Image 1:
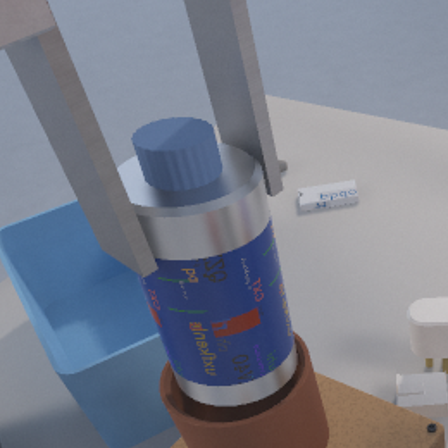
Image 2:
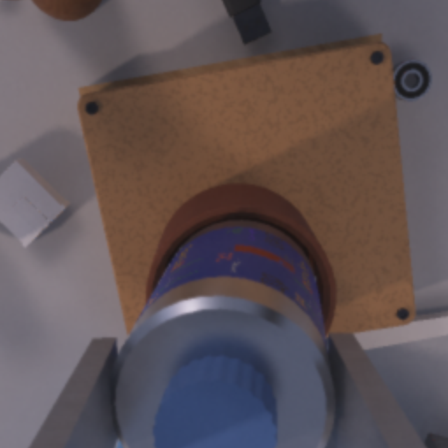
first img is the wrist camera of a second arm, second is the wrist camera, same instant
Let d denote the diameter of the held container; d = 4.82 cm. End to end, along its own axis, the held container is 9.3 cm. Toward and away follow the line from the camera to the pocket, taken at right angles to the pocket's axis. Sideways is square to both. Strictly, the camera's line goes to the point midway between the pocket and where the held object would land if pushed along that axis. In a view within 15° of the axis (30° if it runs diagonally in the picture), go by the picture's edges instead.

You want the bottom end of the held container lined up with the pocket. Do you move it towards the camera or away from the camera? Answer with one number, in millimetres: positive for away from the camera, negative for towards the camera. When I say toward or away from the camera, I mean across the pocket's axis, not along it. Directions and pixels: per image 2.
3
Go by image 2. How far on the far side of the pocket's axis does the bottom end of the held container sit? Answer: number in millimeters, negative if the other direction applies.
-3
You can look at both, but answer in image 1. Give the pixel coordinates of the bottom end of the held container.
(238, 367)
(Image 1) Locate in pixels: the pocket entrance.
(234, 369)
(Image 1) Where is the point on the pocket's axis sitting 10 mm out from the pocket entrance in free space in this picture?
(227, 351)
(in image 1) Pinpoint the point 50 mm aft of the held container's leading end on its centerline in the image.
(208, 259)
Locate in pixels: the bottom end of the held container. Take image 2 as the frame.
(240, 293)
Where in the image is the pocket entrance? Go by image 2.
(241, 300)
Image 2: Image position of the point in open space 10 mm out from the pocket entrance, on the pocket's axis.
(242, 310)
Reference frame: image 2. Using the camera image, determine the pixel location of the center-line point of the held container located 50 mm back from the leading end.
(229, 352)
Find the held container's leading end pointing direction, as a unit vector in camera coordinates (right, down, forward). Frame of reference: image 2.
[0.09, -0.29, 0.95]
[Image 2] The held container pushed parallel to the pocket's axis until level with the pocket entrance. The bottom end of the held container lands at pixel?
(240, 290)
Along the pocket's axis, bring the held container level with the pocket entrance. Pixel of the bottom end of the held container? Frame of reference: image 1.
(240, 372)
